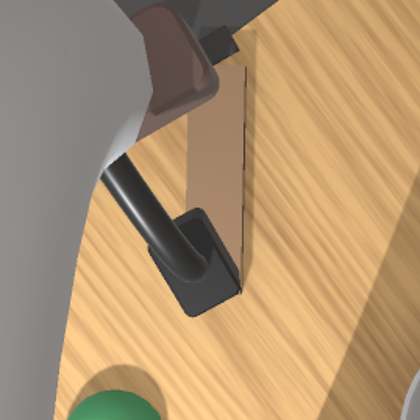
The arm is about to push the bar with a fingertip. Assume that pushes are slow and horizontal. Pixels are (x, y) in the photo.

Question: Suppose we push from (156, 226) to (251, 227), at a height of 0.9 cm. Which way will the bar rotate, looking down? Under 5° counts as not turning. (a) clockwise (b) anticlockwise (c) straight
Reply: b
